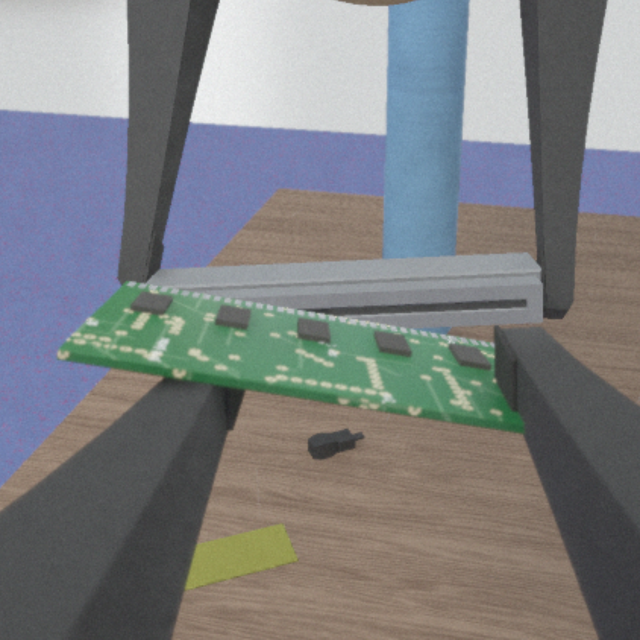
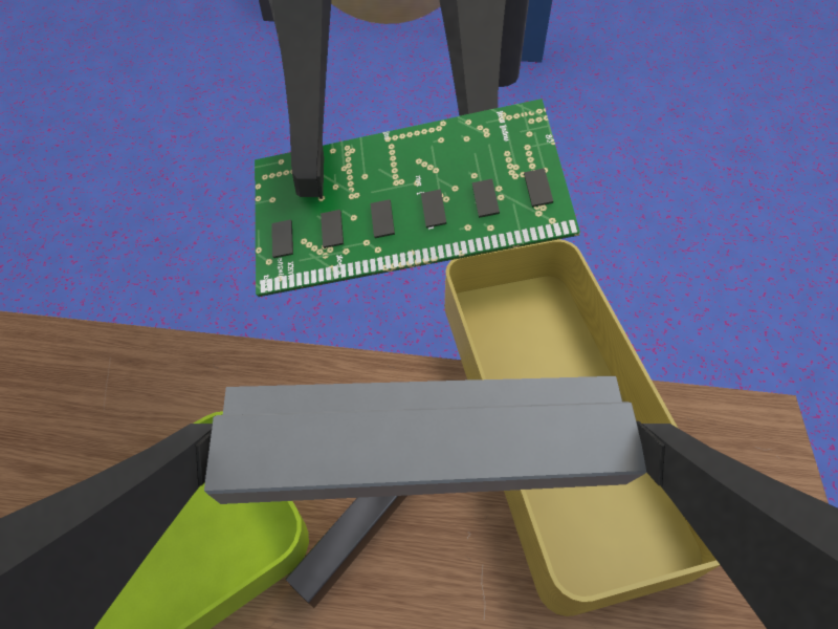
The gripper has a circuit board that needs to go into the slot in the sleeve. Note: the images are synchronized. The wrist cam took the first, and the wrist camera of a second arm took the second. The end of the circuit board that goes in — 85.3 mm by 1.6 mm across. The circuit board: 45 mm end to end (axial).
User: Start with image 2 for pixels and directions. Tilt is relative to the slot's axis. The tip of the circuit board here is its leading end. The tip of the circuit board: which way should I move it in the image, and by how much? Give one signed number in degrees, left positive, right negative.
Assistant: 4°

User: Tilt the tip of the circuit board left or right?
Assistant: Left

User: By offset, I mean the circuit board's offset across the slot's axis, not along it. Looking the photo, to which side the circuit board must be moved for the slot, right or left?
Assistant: Right

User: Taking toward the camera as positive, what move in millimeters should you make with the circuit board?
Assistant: -8 mm

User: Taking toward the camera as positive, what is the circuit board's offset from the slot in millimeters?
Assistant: 8 mm

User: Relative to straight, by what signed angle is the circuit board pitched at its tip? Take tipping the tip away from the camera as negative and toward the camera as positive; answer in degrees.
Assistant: -5°
